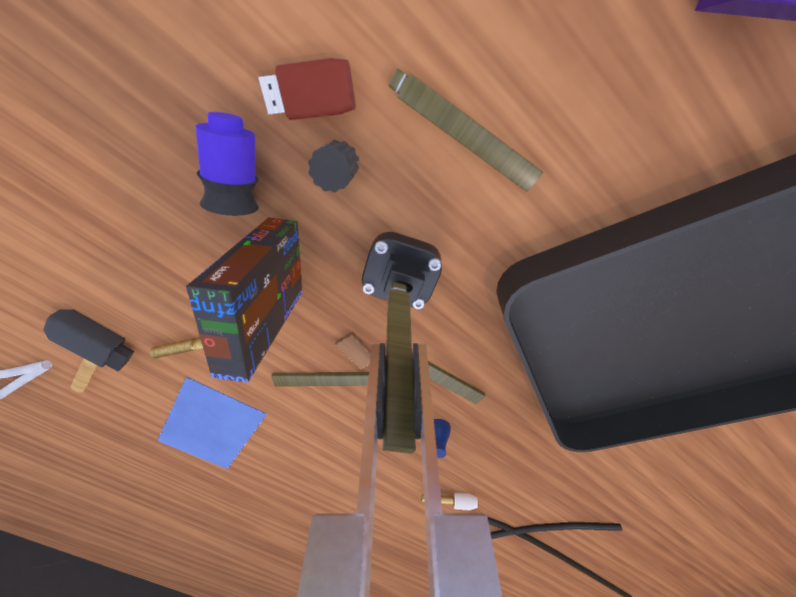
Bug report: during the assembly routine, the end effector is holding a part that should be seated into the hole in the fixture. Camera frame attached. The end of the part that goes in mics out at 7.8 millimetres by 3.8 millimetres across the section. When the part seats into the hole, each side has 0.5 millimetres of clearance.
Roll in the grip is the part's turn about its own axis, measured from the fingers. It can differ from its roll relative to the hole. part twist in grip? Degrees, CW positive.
+17.9°

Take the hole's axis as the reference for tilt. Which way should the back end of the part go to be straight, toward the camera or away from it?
Toward the camera, by 13.5°.

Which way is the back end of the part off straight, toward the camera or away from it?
Away from the camera, by 13.5°.

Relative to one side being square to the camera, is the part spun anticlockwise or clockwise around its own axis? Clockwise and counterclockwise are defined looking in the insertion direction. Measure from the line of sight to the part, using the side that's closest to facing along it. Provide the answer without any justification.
clockwise

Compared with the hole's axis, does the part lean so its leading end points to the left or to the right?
left

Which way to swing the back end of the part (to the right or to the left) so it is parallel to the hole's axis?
left

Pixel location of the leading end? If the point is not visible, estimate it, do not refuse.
x=398, y=286

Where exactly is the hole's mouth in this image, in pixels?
x=403, y=286

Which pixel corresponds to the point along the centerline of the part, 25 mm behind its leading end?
x=398, y=324

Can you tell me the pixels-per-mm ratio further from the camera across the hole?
1.7

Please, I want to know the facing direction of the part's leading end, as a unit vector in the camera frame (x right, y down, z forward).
[0.00, -0.72, 0.69]

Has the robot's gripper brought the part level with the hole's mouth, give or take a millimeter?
yes

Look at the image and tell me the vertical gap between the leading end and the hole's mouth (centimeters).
0.08

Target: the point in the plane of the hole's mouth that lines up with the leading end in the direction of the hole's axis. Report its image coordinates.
x=398, y=285

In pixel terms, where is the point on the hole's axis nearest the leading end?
x=403, y=287
